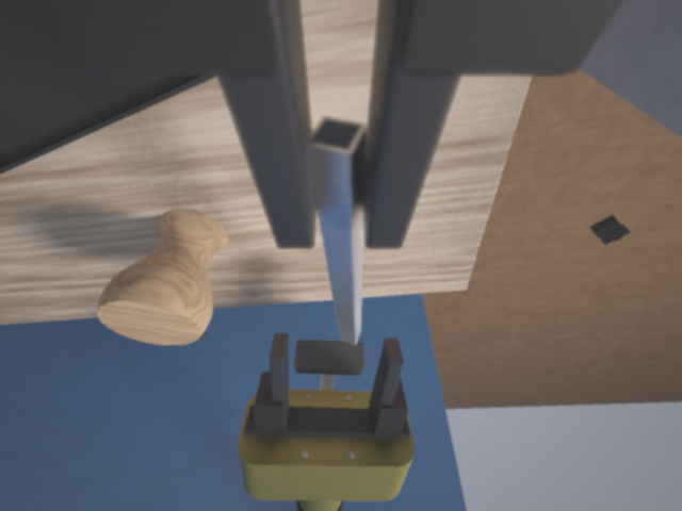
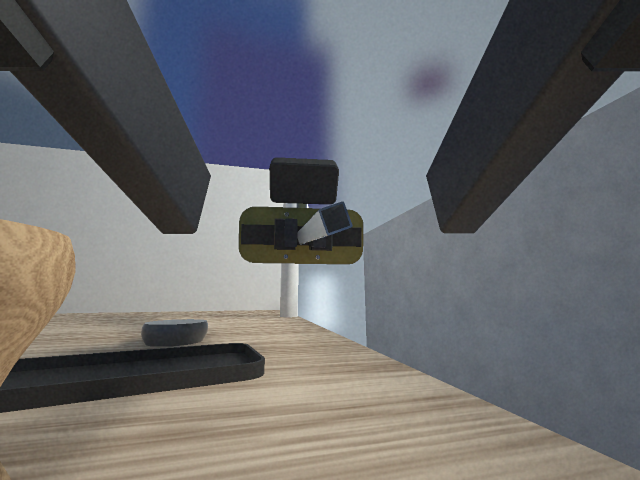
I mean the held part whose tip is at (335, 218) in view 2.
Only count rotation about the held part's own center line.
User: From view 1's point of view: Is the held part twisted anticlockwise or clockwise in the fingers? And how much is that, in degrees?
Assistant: Clockwise, 21 degrees
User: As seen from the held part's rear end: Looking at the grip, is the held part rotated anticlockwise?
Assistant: No
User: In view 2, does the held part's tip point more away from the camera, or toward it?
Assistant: Toward
